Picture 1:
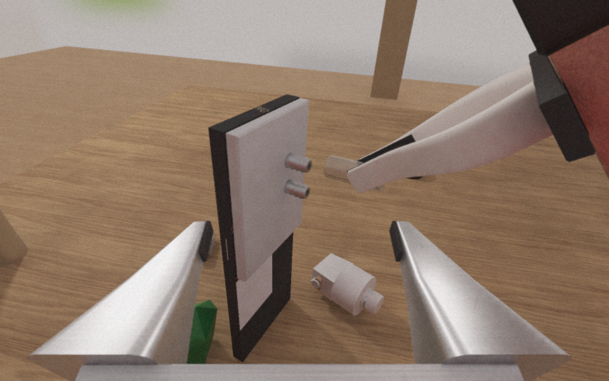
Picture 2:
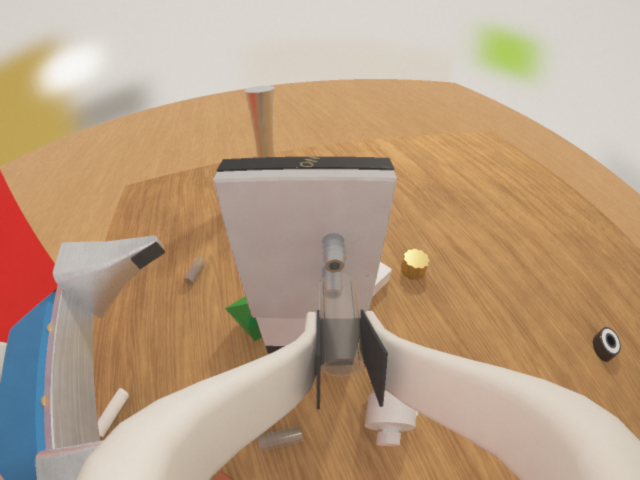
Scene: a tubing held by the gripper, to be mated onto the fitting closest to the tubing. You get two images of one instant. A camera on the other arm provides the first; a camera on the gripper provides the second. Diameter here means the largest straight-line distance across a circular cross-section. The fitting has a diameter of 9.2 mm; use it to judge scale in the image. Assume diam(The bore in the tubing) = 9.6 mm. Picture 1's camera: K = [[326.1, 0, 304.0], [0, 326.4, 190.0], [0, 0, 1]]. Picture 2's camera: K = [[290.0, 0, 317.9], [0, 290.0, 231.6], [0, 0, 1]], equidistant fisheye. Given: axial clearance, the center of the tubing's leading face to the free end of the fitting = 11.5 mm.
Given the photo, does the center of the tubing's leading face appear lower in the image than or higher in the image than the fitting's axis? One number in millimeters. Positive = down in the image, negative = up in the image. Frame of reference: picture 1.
-3
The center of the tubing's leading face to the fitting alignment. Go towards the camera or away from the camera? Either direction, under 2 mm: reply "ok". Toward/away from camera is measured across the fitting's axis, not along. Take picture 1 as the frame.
ok
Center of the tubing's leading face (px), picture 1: x=328, y=166
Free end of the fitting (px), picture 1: x=309, y=166
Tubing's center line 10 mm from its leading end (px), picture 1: x=345, y=170
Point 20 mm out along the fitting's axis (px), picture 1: x=341, y=176
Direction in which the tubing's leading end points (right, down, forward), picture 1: [-0.88, -0.26, 0.41]
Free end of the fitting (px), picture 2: x=334, y=266
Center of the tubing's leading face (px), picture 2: x=337, y=284
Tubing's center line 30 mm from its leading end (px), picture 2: x=342, y=364
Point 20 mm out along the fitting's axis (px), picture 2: x=337, y=310
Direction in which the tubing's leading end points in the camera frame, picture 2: [-0.01, -0.63, 0.78]
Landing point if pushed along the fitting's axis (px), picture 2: x=335, y=259
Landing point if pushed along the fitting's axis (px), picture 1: x=309, y=160
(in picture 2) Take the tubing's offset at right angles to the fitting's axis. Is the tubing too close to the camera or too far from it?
Too close
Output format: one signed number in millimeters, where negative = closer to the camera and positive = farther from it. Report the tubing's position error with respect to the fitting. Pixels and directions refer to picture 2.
-4
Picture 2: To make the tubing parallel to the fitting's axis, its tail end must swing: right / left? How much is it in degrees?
Left, 1°
